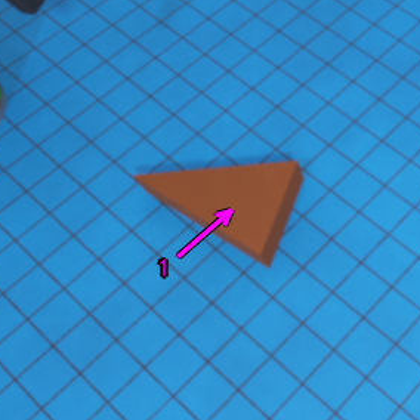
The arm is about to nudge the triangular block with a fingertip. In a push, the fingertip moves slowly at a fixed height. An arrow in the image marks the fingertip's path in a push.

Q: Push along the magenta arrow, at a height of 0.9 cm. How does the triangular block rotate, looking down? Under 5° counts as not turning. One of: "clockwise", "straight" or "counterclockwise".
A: straight
